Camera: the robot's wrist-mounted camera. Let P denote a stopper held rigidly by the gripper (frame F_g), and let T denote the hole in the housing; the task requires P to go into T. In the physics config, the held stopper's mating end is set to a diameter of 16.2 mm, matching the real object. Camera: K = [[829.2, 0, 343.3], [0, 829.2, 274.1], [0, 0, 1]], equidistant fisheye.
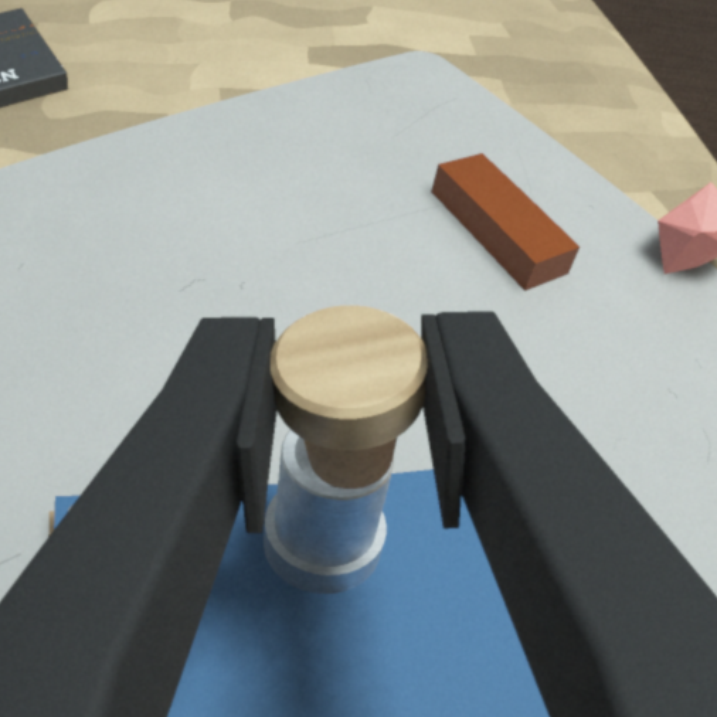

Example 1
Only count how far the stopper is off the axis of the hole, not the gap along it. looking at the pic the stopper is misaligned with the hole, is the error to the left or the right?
to the right
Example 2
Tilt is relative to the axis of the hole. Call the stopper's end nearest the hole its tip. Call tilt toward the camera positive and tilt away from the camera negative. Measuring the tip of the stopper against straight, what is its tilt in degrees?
-3°
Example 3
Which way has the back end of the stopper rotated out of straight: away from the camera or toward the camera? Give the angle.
Toward the camera, 3°
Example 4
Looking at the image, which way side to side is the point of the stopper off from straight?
Right
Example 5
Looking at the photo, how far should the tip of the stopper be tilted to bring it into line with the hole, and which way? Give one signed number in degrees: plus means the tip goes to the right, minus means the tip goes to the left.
-7°
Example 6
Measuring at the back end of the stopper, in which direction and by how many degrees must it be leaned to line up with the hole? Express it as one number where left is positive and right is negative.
-7°
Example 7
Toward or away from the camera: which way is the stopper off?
Toward the camera
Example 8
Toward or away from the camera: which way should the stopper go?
Away from the camera
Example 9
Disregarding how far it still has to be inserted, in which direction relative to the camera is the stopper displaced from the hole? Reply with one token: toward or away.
toward
